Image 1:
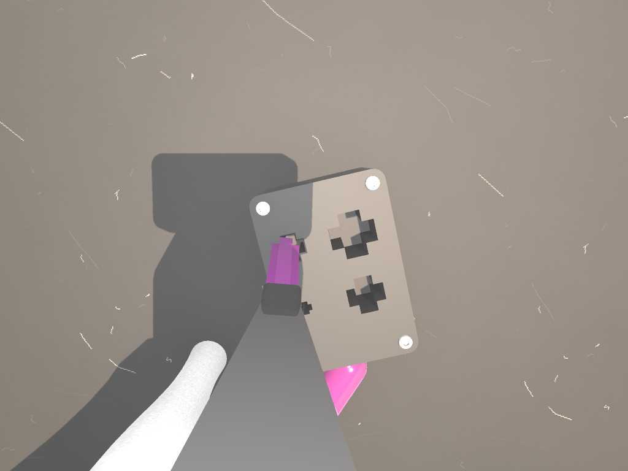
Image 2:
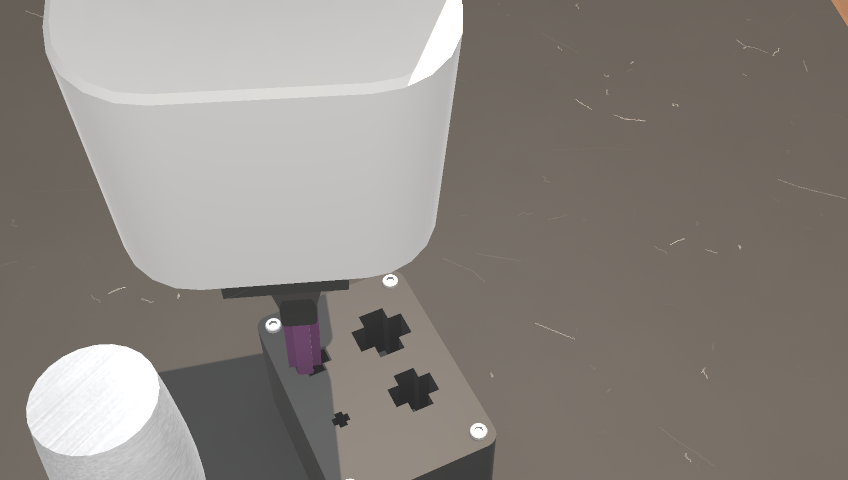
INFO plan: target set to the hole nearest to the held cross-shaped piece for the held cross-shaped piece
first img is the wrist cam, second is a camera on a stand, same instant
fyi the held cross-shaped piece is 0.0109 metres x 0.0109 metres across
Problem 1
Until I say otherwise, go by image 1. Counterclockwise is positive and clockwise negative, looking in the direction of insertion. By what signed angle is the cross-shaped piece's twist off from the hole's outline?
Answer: -19°

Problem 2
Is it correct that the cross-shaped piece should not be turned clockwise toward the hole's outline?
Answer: Yes

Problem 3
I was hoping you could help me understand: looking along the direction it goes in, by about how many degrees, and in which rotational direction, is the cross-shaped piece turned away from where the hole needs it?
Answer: 19° clockwise

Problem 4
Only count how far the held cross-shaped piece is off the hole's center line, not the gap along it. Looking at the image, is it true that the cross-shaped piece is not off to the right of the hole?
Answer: Yes

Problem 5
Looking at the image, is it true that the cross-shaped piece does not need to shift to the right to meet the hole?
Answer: No

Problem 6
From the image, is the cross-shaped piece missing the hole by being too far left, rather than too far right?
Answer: Yes

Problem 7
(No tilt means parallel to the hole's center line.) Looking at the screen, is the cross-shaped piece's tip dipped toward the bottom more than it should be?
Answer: No

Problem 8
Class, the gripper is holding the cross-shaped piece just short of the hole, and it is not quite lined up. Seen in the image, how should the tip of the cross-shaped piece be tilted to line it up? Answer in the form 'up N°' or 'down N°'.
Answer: down 12°

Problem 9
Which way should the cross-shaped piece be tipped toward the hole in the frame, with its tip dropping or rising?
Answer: dropping

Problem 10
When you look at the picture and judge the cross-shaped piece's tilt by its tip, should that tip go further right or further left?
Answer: The tip should go further right.

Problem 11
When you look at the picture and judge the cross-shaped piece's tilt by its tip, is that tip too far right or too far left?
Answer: The tip is too far left.
